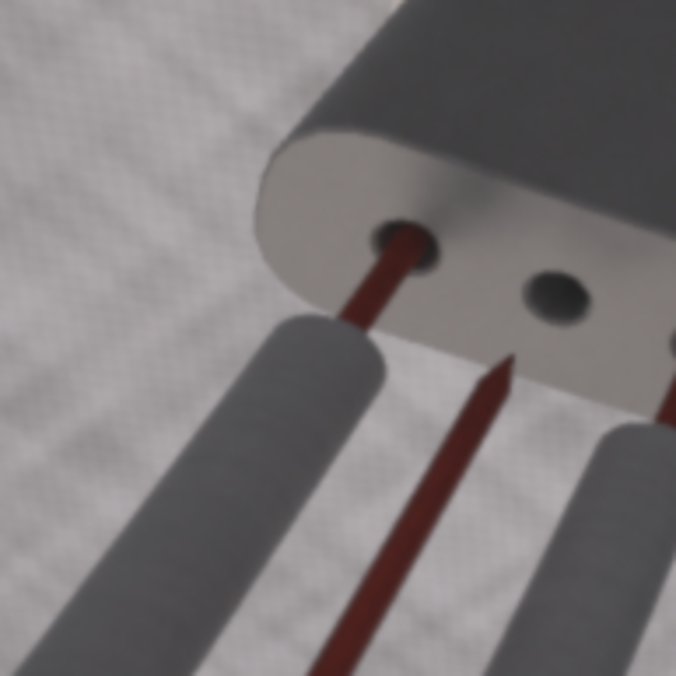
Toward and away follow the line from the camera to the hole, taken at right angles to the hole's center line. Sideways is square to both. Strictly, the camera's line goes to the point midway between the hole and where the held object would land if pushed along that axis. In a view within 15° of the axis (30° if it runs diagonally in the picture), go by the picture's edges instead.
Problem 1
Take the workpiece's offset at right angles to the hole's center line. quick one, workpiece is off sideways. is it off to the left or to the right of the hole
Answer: to the left

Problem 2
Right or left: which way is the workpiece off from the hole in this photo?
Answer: It's off to the left.
